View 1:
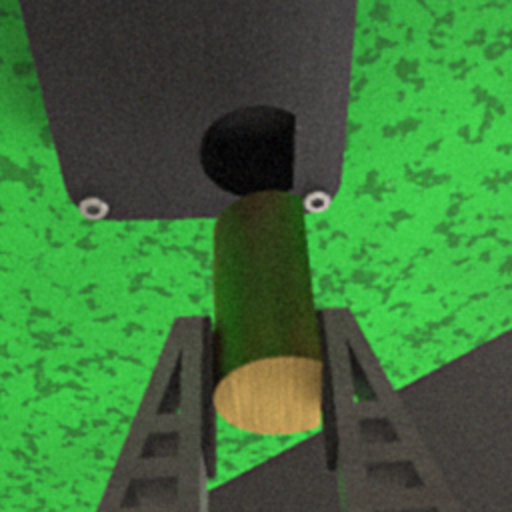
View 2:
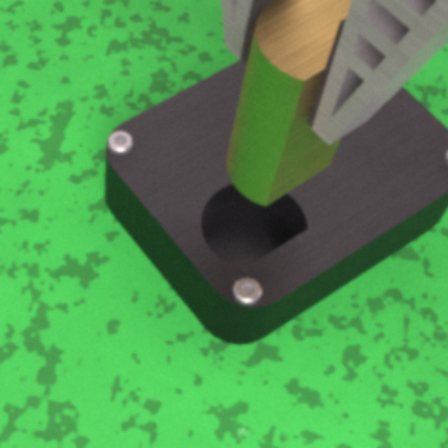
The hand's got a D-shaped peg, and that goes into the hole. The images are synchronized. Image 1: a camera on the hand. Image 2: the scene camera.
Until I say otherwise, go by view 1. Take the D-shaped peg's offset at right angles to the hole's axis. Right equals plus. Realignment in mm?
-1 mm
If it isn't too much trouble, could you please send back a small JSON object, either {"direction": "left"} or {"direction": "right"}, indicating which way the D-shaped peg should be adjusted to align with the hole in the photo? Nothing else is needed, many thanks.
{"direction": "left"}
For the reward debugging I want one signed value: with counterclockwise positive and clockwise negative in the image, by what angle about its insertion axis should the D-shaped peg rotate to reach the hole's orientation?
-2°
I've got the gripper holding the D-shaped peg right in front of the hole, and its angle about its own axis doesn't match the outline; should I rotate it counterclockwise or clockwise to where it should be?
Rotate it 2° clockwise.
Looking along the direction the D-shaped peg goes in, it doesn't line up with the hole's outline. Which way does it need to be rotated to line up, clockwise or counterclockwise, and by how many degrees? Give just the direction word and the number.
clockwise 2
